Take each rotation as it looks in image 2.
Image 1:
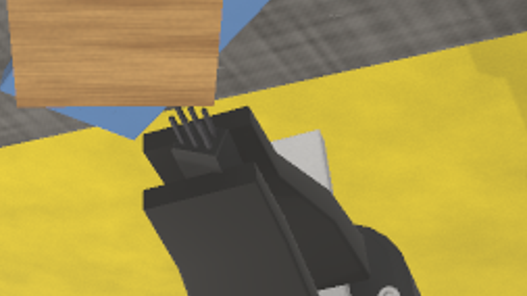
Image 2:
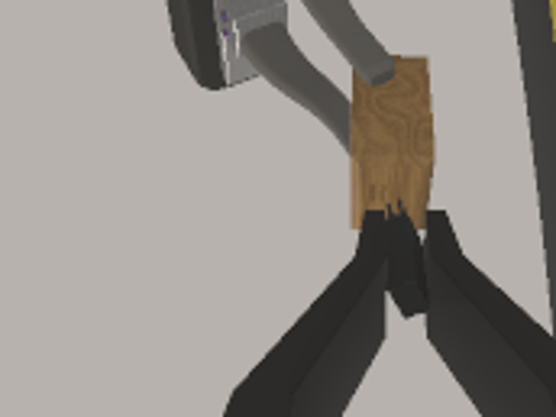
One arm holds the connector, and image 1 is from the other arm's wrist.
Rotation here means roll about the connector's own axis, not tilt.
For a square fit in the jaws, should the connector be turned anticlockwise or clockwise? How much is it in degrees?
clockwise, 25°
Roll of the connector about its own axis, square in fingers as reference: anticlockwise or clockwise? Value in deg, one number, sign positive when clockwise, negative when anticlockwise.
-25
